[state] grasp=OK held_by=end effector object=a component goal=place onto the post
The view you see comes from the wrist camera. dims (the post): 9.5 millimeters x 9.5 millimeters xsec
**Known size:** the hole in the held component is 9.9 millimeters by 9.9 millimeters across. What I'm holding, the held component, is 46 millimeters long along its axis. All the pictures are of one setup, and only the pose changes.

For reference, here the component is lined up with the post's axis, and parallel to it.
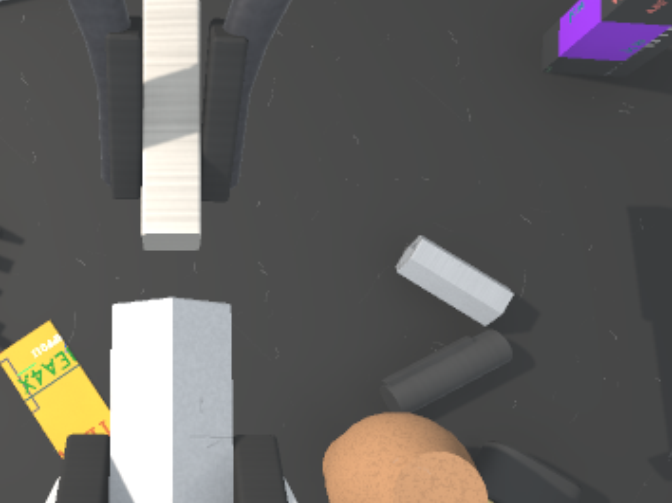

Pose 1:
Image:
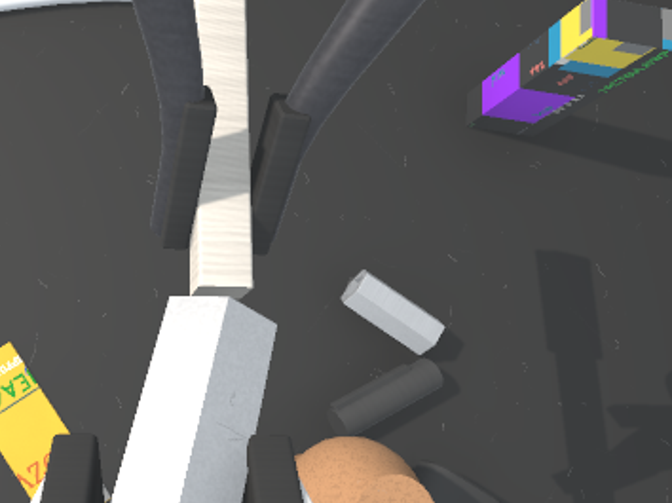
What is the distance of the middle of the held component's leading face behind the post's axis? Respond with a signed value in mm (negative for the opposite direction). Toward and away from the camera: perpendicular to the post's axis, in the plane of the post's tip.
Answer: -1.3

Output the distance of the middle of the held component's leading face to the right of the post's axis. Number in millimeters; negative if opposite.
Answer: -0.4
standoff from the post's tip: 5.4 mm

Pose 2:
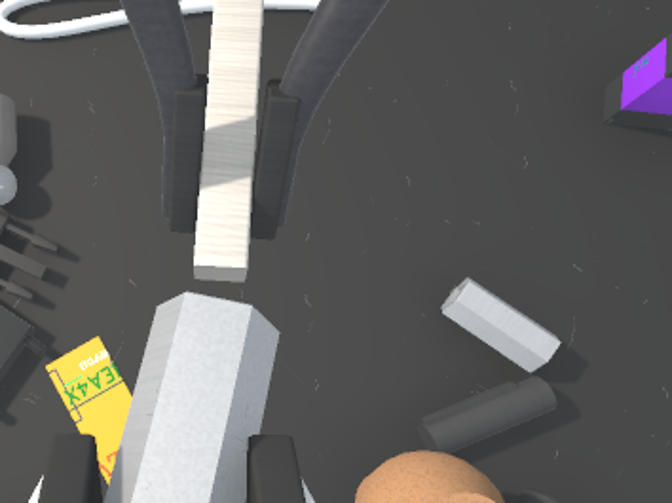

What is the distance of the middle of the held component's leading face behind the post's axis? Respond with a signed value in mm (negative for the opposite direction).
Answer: -6.7

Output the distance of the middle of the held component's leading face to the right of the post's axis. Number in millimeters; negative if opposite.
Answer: +0.2
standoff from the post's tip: 9.5 mm

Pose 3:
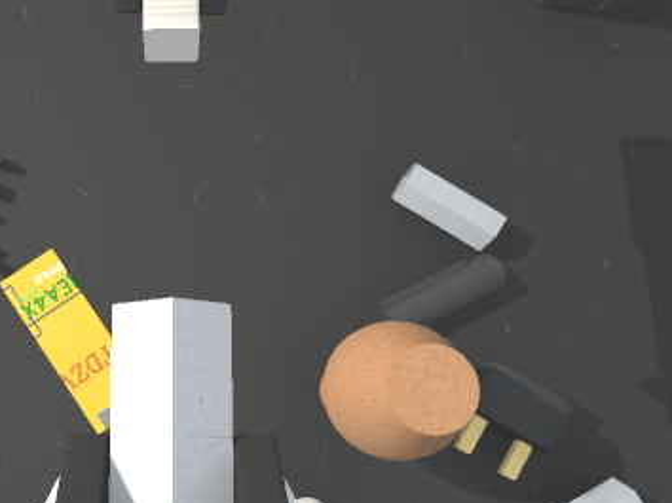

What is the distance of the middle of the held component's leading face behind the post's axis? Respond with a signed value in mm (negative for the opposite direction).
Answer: -0.1

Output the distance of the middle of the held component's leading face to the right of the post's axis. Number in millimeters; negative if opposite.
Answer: 0.0
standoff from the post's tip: 46.5 mm

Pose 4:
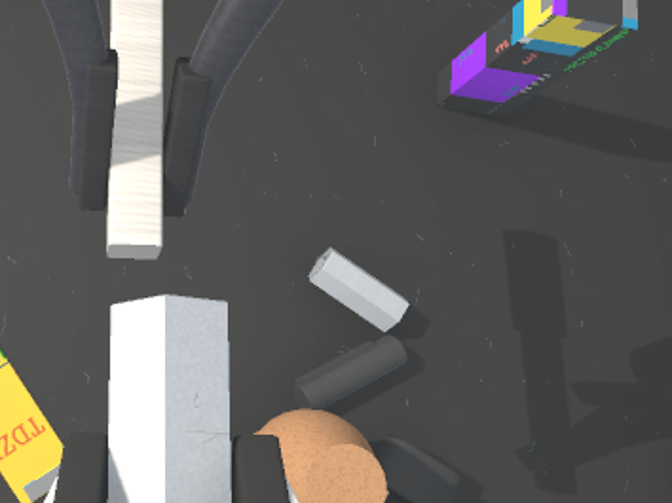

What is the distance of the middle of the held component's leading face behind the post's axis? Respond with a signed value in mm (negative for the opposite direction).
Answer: -9.6

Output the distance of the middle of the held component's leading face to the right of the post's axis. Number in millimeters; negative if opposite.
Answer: +6.6
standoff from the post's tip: 12.6 mm

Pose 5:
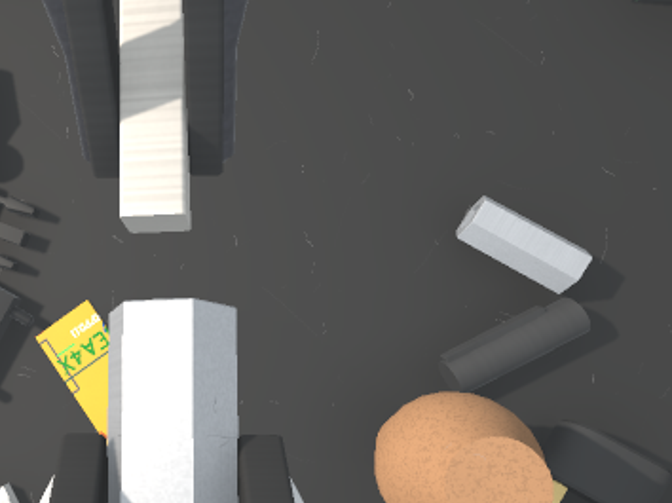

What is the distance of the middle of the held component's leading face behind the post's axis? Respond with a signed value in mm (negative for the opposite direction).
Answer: +9.6

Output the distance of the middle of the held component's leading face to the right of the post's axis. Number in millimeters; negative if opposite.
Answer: +2.2
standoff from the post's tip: 11.6 mm
